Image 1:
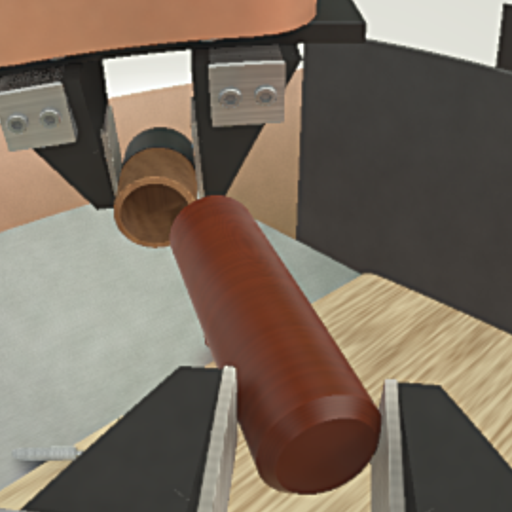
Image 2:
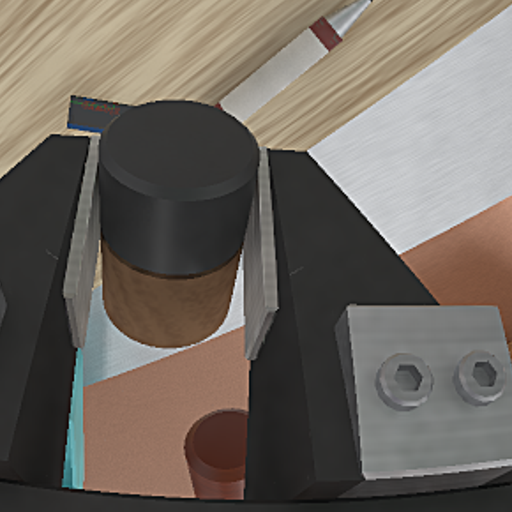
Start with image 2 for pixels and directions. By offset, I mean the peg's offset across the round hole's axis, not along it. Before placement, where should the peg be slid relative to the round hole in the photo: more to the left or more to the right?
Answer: It should be slid more to the left.
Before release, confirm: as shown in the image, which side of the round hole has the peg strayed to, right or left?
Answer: Right
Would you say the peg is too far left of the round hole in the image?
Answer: No
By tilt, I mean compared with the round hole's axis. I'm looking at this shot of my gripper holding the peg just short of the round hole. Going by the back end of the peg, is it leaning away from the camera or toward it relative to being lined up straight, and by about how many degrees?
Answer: Toward the camera, 4°
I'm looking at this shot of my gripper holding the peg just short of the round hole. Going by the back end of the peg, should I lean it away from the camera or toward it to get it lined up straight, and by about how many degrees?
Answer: Away from the camera, 4°
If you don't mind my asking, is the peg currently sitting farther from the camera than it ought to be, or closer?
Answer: closer
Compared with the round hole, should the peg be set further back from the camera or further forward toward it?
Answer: Further back
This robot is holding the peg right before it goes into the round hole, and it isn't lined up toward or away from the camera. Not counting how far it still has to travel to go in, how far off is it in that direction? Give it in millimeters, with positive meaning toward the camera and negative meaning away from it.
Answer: +9.9 mm
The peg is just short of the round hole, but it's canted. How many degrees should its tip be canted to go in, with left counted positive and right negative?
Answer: -12°
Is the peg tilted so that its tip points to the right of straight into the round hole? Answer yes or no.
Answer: no
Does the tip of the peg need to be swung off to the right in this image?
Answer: Yes.
